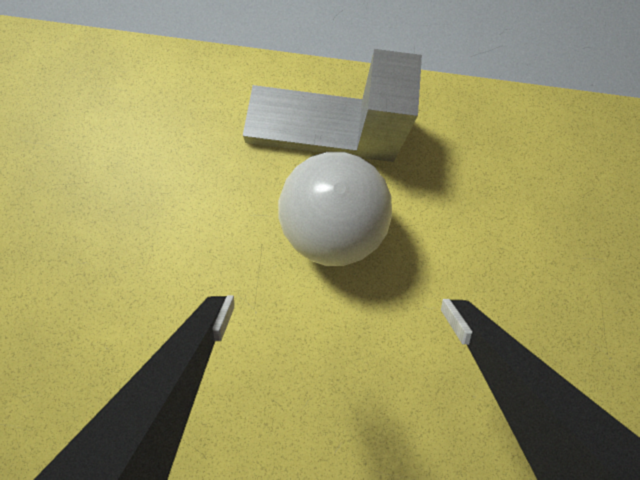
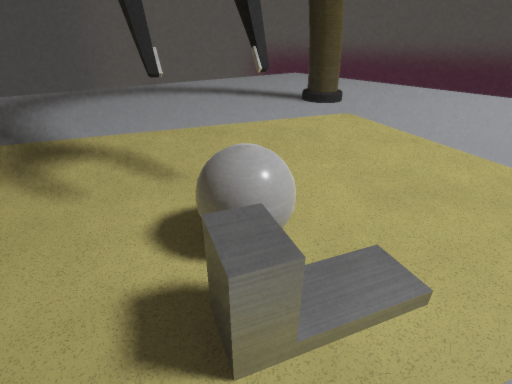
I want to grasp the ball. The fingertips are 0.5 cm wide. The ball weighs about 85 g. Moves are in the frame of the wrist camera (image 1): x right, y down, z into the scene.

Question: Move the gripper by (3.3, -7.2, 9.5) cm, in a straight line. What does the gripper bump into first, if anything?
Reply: The ball

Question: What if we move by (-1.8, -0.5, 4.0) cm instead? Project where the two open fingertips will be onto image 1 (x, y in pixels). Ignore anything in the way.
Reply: (216, 273) and (371, 276)

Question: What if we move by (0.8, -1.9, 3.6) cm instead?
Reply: (271, 243) and (429, 246)

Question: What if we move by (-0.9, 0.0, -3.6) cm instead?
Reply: (156, 328) and (456, 332)

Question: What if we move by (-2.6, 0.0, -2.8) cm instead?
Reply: (107, 320) and (382, 324)

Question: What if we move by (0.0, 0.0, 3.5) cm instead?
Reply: (254, 286) and (413, 289)

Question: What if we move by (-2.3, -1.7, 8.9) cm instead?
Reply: (232, 246) and (350, 249)

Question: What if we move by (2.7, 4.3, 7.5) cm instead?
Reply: (316, 353) and (442, 354)

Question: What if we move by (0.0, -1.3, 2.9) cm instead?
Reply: (251, 258) and (417, 261)
